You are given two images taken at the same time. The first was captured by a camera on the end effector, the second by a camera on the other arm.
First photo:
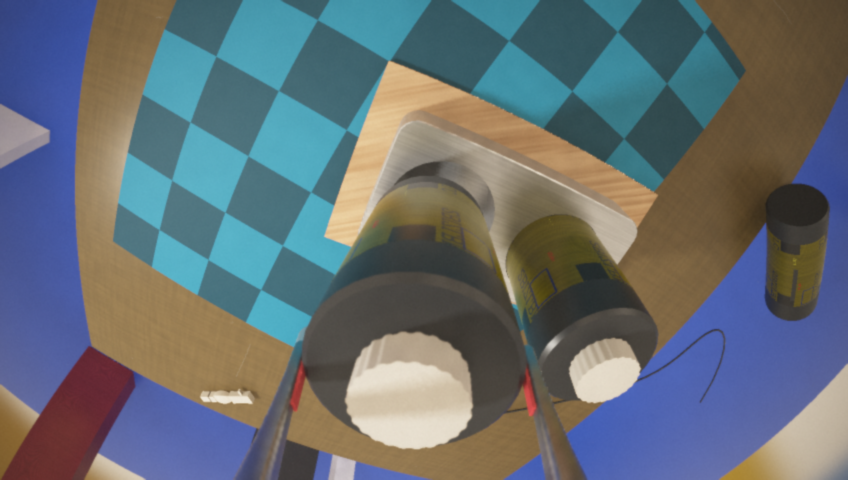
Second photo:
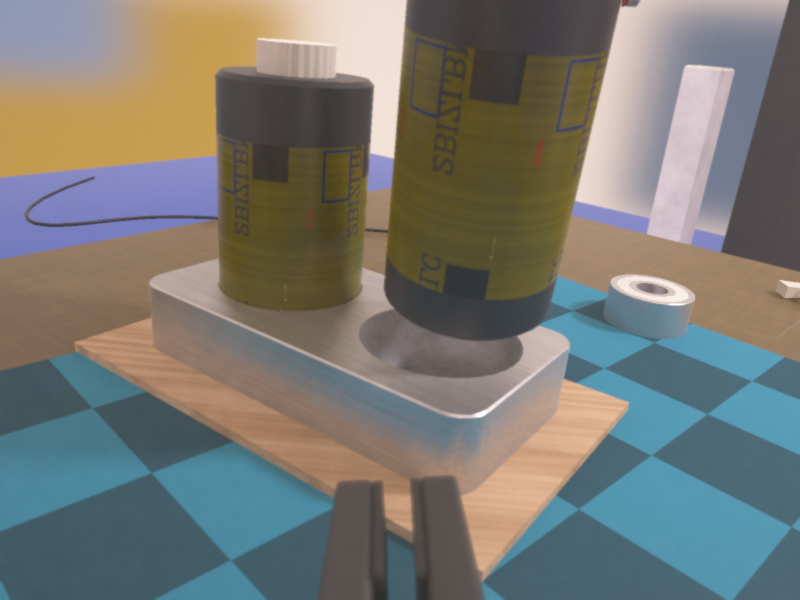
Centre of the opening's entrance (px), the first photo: (440, 213)
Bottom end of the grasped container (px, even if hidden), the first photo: (427, 231)
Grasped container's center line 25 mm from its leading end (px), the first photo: (425, 249)
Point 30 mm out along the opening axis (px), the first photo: (442, 239)
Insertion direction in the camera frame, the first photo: [0.02, -0.50, 0.86]
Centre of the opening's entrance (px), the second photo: (440, 338)
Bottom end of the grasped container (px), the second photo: (465, 296)
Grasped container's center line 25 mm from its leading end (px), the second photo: (474, 237)
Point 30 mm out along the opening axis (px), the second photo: (449, 265)
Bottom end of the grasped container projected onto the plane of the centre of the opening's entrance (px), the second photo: (460, 338)
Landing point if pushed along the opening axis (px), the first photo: (427, 217)
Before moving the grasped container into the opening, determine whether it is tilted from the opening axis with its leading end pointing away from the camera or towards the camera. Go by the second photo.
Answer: Away
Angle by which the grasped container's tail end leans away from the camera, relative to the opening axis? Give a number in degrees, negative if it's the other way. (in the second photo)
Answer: -9
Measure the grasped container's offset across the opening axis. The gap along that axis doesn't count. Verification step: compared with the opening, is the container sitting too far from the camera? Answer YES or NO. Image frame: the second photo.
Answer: YES
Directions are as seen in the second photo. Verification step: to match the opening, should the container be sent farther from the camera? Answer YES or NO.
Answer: NO
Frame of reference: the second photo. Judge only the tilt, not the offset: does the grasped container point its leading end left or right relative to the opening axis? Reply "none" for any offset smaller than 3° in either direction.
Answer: none
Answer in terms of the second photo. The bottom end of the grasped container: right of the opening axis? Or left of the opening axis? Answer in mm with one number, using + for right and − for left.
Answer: 8
